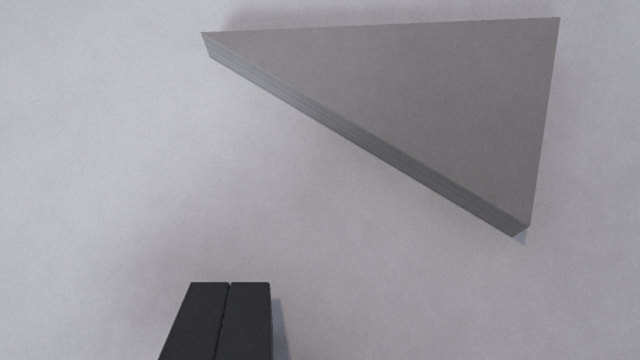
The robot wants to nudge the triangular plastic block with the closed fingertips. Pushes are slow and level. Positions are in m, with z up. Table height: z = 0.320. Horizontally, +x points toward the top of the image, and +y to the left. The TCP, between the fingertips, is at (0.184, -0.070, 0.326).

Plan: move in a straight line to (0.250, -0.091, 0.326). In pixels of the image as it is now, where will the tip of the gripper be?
(321, 60)

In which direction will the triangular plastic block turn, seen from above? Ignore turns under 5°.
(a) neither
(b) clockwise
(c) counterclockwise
b

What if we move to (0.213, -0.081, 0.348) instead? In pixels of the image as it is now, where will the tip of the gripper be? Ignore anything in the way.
(271, 157)
